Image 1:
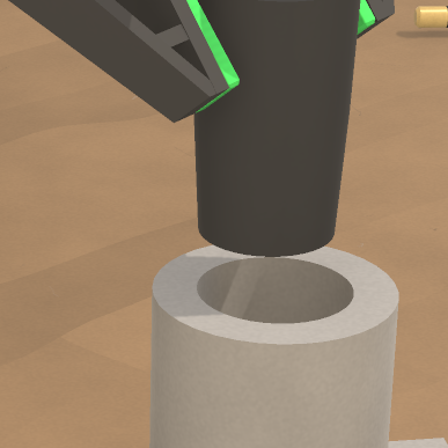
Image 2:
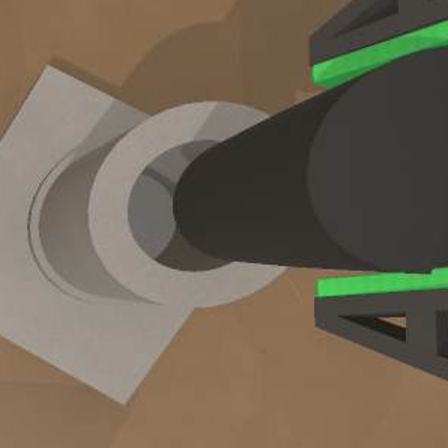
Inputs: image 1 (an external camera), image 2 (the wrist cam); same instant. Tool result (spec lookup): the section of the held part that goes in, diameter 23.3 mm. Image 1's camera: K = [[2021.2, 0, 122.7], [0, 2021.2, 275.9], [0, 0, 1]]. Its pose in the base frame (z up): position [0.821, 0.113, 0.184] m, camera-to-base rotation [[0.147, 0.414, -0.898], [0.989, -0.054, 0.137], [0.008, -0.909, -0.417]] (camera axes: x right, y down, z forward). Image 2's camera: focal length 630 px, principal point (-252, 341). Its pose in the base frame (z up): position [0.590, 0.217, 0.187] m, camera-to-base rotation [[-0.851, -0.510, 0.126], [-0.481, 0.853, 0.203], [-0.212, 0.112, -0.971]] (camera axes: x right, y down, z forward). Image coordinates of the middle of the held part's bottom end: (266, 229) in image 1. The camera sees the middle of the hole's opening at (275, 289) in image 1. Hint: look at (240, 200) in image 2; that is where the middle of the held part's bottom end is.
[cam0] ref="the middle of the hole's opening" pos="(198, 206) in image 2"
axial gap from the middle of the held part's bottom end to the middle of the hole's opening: 9.3 mm
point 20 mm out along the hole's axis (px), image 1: (280, 168)

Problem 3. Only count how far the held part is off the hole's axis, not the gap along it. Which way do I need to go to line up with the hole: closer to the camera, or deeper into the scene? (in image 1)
Closer to the camera.
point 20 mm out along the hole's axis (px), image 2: (260, 194)
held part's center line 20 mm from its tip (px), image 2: (318, 185)

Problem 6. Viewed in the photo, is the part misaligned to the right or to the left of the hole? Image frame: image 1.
Left

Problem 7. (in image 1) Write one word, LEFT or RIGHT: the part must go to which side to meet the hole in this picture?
RIGHT
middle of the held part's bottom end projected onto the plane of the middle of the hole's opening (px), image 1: (263, 284)
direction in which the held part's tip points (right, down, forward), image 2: [0.21, -0.11, 0.97]
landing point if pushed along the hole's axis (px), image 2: (213, 205)

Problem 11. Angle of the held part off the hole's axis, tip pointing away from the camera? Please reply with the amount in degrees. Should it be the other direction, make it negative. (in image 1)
+0.1

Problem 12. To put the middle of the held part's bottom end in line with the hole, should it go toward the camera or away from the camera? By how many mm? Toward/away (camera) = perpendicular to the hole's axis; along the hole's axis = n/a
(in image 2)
2.4 mm toward
